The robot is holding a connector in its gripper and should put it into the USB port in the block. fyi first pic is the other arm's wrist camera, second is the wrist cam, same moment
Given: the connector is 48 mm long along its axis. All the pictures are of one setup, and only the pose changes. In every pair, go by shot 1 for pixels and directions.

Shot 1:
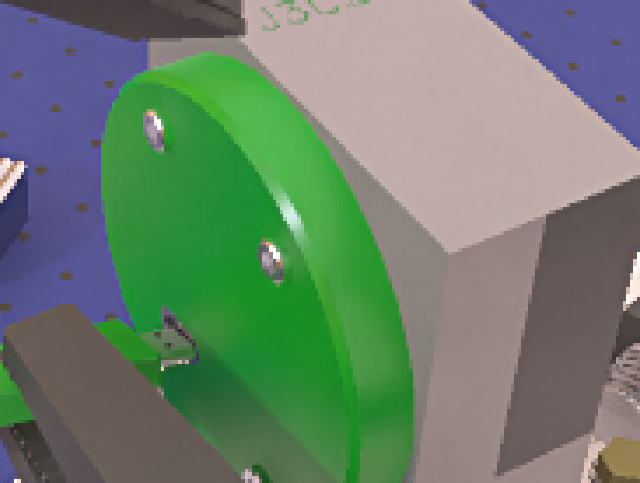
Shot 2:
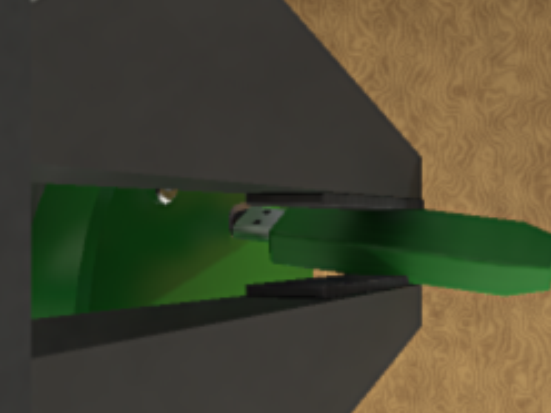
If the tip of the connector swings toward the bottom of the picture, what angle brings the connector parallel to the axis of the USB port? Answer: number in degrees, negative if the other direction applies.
-9
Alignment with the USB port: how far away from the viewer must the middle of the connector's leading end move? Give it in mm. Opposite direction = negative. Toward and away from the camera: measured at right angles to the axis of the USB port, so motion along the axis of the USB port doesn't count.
1.3

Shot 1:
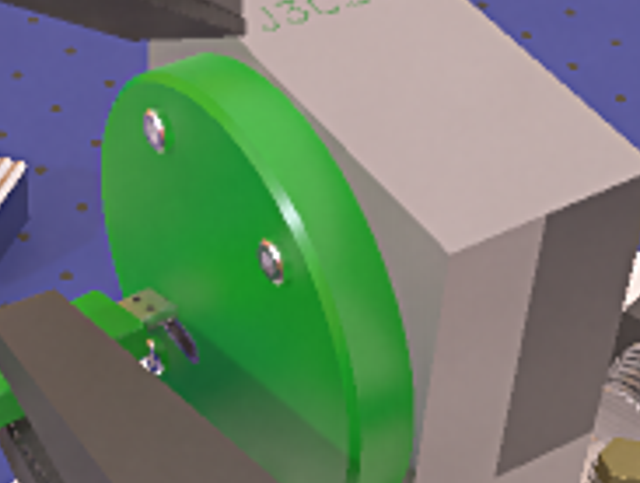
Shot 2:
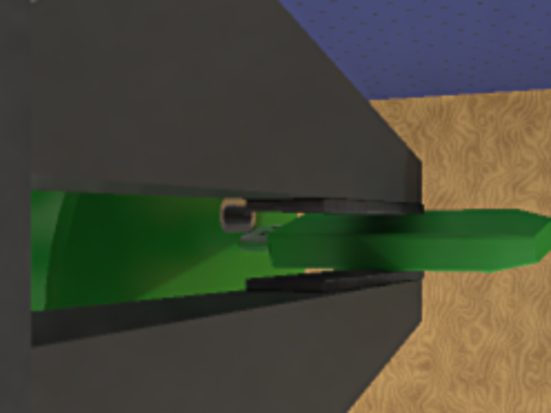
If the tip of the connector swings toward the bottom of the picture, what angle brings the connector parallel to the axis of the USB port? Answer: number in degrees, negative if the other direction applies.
3

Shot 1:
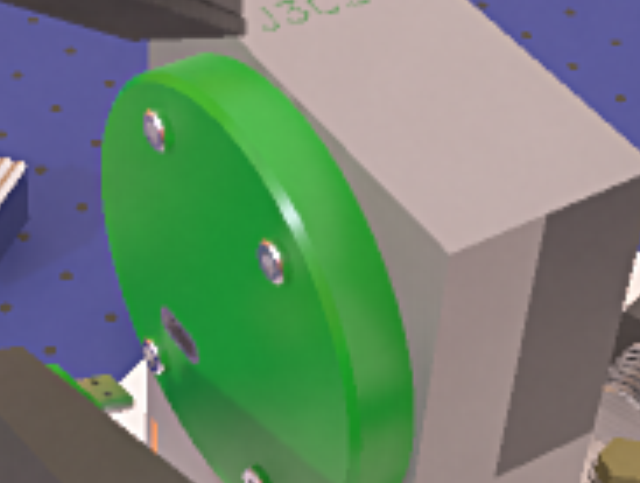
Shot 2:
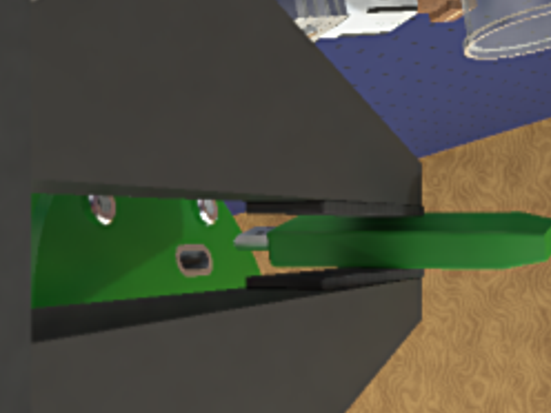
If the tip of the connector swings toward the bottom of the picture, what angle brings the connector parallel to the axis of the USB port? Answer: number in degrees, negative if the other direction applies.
-9
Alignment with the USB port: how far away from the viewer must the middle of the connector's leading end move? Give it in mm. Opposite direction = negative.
2.8

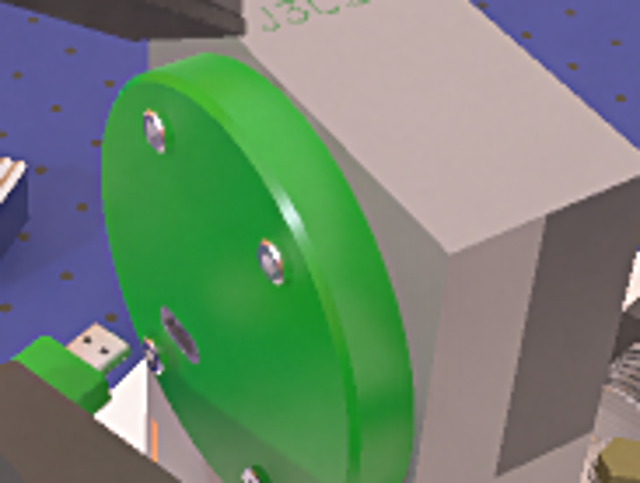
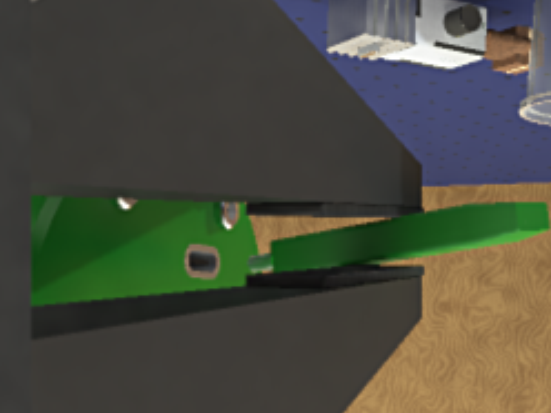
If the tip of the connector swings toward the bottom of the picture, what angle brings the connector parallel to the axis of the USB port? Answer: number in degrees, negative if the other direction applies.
16
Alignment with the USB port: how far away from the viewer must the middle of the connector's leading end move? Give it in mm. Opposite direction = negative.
-2.9
